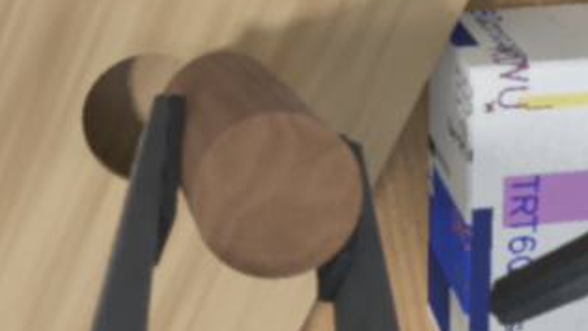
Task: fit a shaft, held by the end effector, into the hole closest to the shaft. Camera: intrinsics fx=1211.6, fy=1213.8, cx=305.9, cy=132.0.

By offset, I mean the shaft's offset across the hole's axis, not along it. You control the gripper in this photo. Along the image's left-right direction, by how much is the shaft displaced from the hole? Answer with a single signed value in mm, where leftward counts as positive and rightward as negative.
-11 mm
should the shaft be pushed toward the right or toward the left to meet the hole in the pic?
toward the left
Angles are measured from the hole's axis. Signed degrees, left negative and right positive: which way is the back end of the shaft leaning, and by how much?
+5°
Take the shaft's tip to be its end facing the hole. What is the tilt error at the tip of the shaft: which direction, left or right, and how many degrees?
Left, 5°
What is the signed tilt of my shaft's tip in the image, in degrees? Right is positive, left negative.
-5°
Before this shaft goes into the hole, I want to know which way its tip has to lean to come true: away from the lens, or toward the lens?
Toward the lens
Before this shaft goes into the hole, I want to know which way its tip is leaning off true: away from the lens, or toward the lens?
Away from the lens
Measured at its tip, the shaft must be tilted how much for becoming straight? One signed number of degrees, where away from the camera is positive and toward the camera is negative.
-9°
